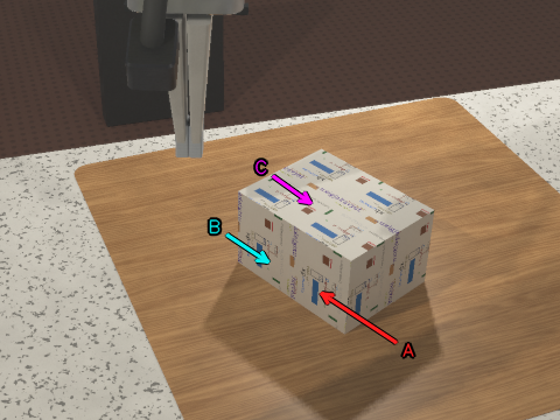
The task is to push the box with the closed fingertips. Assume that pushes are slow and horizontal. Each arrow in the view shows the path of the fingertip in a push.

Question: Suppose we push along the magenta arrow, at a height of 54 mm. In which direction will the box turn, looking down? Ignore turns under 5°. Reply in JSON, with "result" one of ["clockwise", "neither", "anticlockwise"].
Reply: {"result": "neither"}
